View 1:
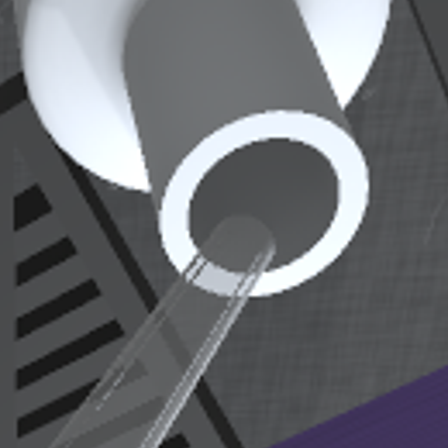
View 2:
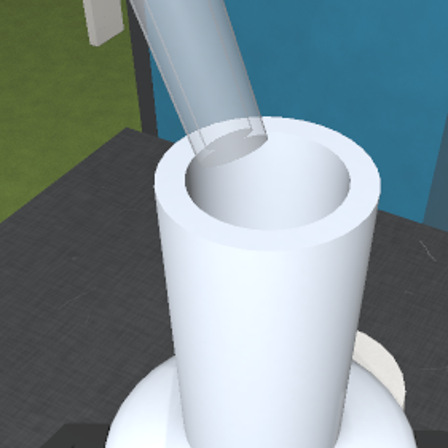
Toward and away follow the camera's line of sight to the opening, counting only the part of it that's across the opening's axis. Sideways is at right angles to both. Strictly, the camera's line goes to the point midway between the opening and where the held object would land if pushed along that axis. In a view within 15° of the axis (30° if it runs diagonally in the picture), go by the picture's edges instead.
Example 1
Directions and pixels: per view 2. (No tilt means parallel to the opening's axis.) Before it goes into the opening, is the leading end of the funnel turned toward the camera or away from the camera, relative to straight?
toward
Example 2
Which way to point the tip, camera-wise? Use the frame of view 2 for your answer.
Away from the camera.
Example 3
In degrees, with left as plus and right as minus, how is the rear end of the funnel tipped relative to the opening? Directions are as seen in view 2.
+21°
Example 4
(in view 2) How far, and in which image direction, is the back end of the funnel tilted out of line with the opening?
21° to the left
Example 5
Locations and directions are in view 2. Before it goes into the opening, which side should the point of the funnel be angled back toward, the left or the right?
It should be angled back toward the left.
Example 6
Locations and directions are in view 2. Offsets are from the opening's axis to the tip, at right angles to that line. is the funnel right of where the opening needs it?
no
